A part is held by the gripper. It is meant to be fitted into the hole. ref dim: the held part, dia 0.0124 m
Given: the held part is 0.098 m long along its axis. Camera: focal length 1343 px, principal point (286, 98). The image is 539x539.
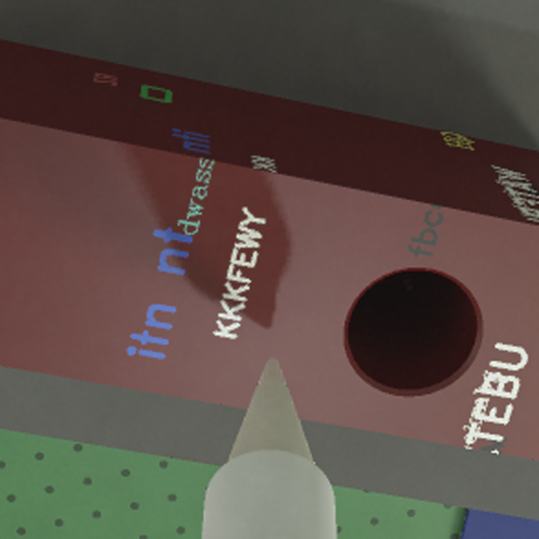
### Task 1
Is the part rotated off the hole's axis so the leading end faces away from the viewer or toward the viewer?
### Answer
Toward
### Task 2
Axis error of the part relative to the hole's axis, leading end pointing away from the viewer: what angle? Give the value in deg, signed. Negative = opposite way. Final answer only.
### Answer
-5
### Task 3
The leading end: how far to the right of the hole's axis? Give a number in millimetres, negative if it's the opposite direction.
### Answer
-16.4
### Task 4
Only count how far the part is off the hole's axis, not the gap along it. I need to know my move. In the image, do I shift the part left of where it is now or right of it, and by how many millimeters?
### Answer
Right of it, 16.4 mm
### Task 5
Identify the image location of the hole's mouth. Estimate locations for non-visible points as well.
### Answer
(413, 333)
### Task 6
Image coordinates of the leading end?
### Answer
(272, 362)
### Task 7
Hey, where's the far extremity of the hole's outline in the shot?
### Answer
(427, 390)
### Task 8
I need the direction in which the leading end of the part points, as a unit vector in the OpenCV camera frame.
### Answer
[0.00, -0.38, 0.92]
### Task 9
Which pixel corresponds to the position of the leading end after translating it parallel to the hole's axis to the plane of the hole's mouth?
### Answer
(270, 342)
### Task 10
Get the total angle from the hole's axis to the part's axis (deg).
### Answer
8
